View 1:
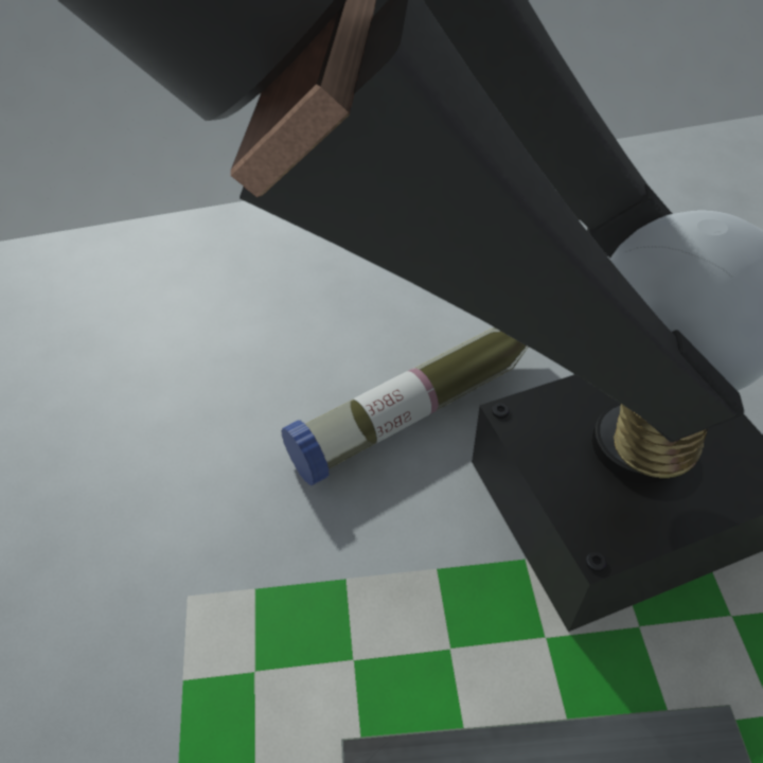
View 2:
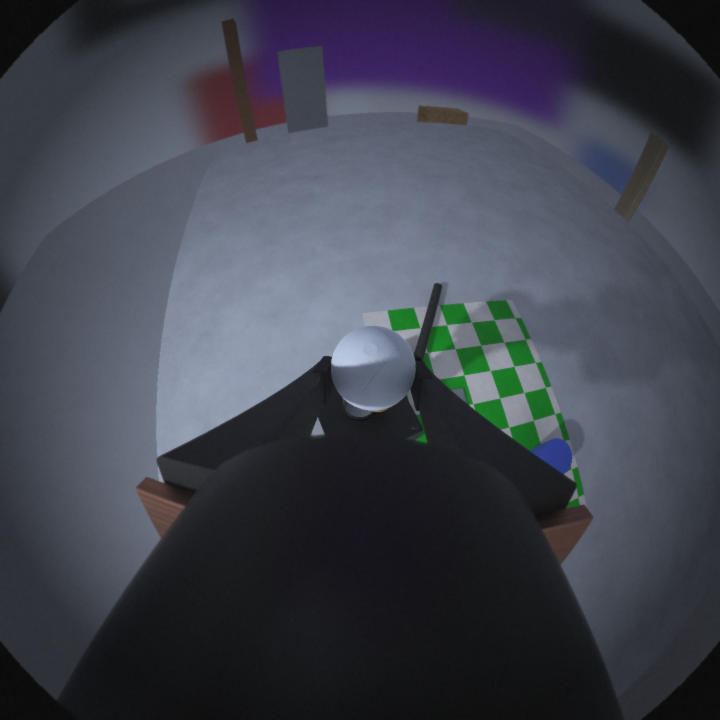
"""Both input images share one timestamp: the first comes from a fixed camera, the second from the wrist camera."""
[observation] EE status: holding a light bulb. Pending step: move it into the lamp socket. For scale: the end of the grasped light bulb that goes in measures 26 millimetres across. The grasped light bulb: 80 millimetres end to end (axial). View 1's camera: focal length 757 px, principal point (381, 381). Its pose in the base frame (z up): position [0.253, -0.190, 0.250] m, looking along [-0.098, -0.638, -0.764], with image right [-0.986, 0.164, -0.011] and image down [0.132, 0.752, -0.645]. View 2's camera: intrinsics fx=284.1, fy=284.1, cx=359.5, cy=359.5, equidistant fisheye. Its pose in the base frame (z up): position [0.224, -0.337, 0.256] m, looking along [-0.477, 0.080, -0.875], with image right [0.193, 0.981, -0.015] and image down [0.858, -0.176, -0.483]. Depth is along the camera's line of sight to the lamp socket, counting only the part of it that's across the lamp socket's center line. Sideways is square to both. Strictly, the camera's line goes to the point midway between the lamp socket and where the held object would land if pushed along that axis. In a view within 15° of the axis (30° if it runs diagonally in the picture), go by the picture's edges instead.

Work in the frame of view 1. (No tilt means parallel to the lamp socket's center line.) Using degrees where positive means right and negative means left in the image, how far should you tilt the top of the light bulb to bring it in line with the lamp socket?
6°

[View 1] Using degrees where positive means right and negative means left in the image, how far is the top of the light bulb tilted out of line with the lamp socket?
-6°

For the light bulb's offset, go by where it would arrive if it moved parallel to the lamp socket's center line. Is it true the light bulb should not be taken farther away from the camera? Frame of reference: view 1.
No

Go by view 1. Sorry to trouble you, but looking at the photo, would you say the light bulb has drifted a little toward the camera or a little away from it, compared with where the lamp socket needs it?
toward

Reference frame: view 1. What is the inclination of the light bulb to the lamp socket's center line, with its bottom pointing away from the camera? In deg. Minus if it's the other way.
-3

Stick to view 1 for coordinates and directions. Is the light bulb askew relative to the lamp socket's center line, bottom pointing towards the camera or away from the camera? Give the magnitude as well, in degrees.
towards, 3 deg

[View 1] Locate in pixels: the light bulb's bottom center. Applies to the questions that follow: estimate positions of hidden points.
(656, 447)

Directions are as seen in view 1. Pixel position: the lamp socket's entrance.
(641, 435)

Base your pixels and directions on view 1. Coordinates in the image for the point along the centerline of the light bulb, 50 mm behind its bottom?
(687, 324)

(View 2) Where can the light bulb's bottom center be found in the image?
(378, 396)

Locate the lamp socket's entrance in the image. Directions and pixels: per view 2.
(359, 401)

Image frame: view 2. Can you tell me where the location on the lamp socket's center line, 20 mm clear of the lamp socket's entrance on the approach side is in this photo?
(359, 391)

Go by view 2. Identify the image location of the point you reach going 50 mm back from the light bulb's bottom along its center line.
(373, 371)

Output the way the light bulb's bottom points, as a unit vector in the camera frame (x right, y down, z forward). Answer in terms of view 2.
[0.11, 0.41, 0.90]

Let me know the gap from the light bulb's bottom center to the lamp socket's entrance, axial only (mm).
13.2 mm

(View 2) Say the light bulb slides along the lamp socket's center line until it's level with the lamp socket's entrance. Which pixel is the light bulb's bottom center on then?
(377, 402)

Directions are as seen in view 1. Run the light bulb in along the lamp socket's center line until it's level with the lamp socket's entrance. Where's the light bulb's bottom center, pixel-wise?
(645, 470)

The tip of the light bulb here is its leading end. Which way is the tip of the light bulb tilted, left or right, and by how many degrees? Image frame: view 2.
Right, 5 degrees

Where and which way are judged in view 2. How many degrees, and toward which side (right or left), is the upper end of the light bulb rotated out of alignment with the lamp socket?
5° to the left
